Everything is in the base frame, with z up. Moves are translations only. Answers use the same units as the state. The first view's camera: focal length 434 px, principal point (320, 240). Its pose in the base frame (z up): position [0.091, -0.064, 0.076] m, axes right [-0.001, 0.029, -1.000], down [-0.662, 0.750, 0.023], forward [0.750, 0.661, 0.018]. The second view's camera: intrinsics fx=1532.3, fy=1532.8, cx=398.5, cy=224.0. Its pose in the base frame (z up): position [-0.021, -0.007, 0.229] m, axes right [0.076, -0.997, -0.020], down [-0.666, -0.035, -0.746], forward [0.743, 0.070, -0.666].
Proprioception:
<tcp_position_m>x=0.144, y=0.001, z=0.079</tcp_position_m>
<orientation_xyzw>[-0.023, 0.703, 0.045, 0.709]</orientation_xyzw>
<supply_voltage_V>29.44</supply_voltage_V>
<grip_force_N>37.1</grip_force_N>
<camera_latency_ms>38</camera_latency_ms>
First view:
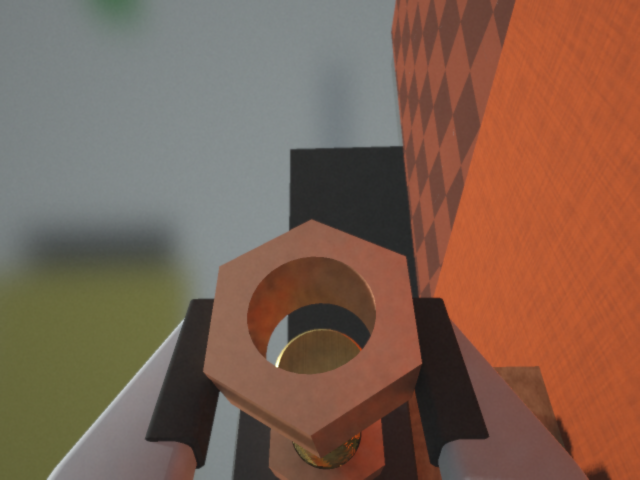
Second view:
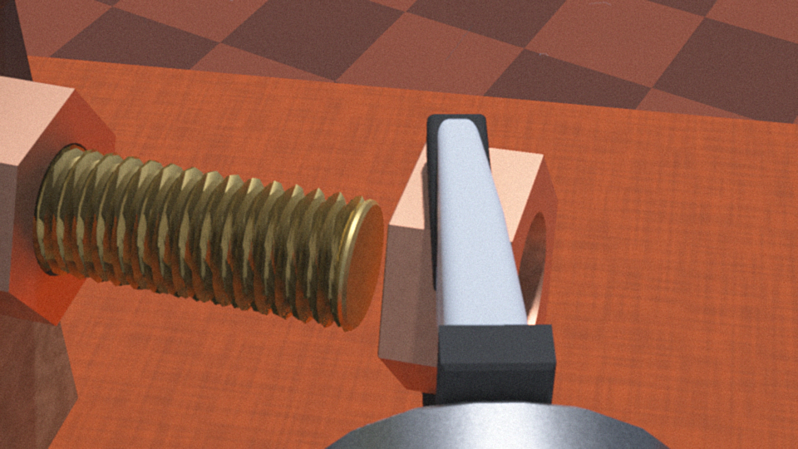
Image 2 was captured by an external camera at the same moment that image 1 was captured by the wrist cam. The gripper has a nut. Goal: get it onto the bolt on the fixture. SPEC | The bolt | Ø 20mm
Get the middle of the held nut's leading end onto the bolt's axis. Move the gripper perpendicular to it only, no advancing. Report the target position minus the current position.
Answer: x=-0.002, y=0.000, z=0.000
